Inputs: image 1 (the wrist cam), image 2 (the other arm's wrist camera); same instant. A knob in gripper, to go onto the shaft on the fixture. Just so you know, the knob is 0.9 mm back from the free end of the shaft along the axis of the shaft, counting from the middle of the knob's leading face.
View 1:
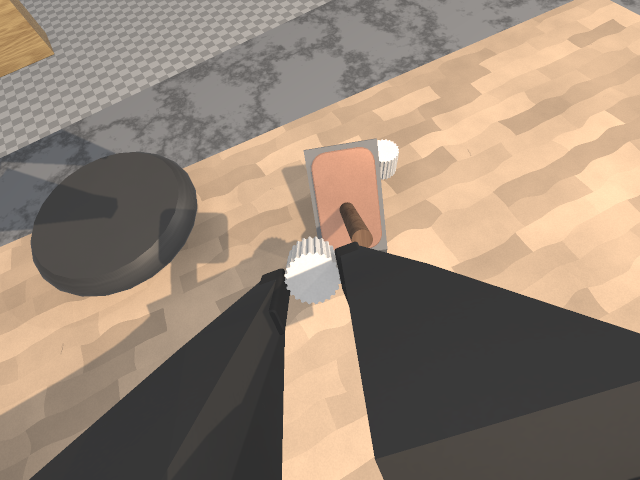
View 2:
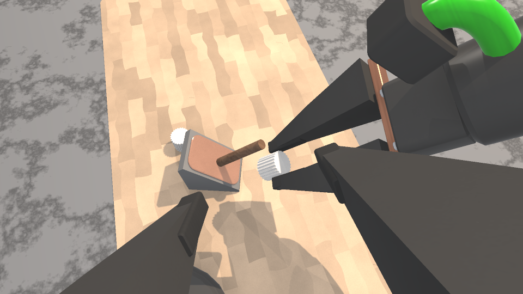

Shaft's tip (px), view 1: (362, 239)
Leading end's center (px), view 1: (312, 260)
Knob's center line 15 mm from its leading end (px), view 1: (312, 274)
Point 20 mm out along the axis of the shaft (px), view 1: (370, 256)
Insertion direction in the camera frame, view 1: [-0.02, -0.30, 0.95]
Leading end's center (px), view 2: (265, 168)
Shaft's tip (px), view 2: (261, 144)
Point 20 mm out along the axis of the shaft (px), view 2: (279, 136)
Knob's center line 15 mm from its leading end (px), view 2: (278, 164)
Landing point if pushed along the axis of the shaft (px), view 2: (264, 169)
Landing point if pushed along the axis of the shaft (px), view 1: (312, 259)
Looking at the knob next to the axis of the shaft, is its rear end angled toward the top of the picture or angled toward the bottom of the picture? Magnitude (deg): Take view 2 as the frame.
0.0°
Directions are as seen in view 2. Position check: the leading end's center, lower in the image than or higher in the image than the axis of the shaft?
Lower
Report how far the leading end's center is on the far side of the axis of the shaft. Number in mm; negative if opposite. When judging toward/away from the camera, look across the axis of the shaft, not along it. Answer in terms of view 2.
-8.5
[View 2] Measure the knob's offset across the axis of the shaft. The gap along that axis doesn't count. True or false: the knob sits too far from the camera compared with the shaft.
False
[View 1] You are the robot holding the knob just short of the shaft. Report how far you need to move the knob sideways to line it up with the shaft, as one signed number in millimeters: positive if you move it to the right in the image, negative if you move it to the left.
+22.2 mm
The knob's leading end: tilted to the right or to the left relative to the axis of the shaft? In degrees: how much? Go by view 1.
0.0°
